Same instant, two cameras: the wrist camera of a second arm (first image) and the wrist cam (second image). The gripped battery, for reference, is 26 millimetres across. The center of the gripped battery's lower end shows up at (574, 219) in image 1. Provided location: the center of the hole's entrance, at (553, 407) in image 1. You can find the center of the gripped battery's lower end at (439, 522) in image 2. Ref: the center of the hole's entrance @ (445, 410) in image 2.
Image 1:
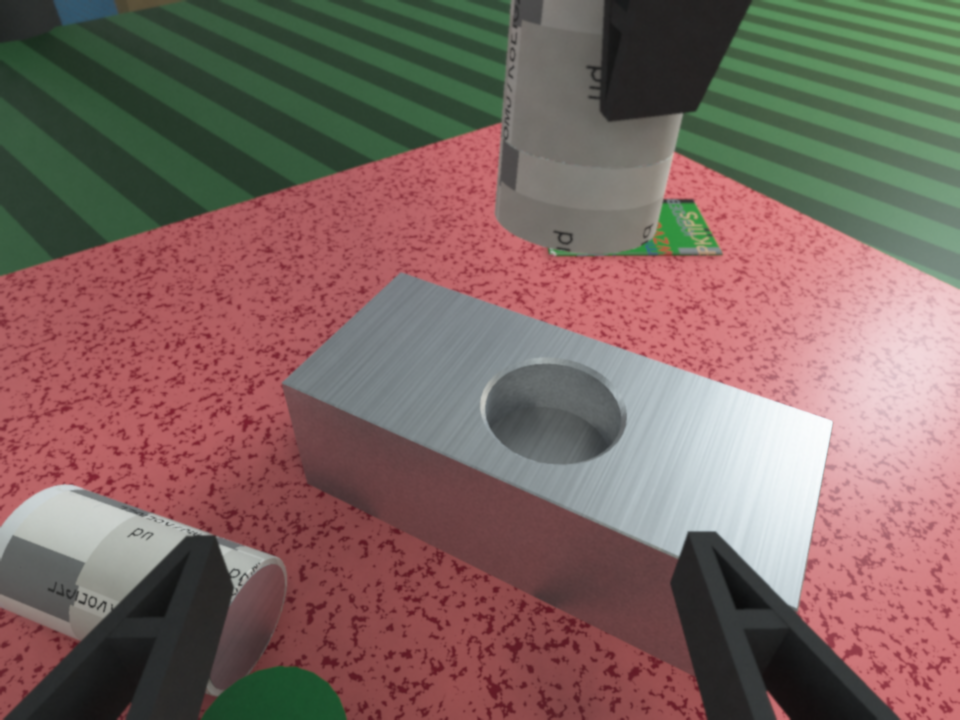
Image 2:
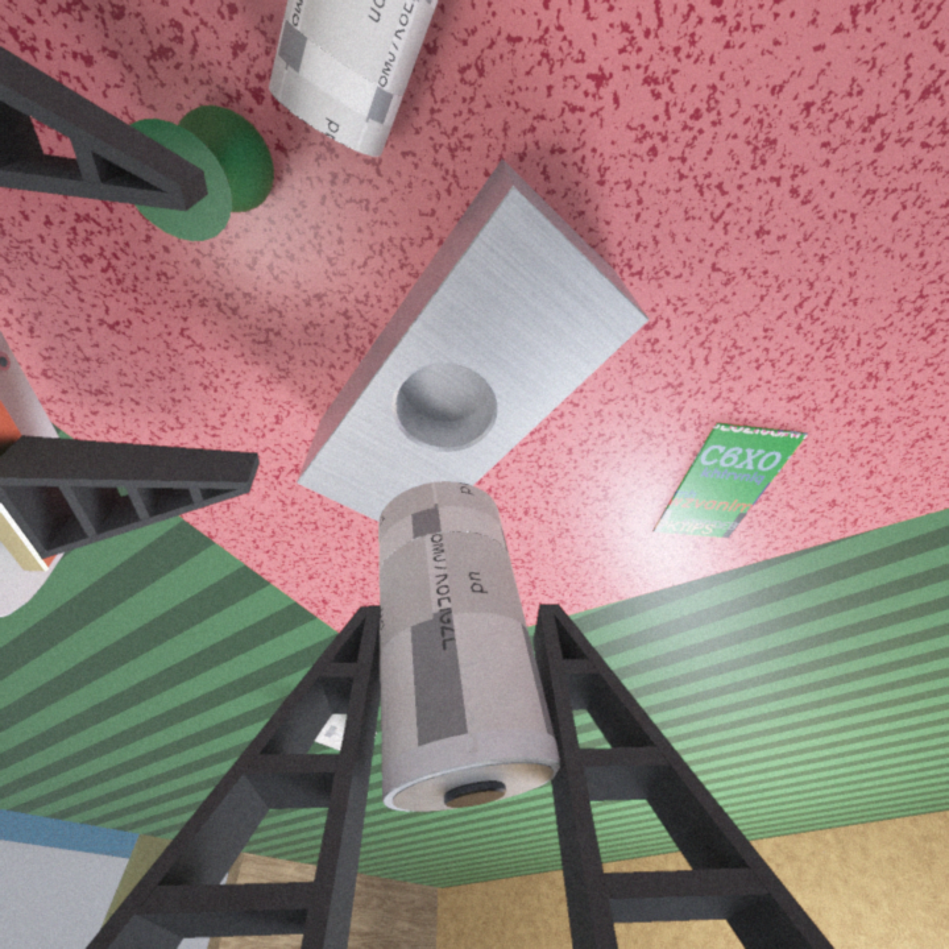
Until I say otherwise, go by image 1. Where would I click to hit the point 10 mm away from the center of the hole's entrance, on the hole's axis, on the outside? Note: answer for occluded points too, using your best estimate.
(558, 372)
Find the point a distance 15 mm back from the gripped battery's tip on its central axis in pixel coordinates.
(588, 125)
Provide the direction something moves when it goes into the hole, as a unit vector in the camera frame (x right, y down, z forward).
[-0.02, 0.73, 0.68]
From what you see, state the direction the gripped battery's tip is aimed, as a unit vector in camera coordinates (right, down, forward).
[-0.06, 0.82, 0.57]
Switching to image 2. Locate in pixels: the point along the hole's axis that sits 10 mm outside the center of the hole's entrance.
(444, 431)
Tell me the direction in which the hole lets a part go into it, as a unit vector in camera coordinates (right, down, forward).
[-0.03, -0.67, 0.74]
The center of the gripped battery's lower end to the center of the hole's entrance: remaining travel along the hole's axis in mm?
45 mm
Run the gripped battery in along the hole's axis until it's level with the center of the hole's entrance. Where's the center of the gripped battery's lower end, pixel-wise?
(444, 407)
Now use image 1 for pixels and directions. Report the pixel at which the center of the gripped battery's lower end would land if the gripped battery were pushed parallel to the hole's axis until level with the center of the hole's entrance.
(548, 407)
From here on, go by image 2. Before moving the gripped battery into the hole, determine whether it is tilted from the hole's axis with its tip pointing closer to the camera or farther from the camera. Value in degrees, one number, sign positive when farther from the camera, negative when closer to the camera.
-3
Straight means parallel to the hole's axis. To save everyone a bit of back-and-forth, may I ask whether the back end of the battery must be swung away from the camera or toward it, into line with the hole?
Toward
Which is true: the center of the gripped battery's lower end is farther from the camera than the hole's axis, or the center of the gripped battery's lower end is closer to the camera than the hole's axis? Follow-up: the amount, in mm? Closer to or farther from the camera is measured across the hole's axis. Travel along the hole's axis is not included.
1 mm closer
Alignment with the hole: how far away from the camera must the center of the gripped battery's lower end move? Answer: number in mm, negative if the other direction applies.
+1
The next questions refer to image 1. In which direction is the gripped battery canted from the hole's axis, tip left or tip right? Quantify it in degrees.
1 degree left
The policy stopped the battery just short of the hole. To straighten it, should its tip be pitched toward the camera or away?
Its tip should be pitched away from the camera.
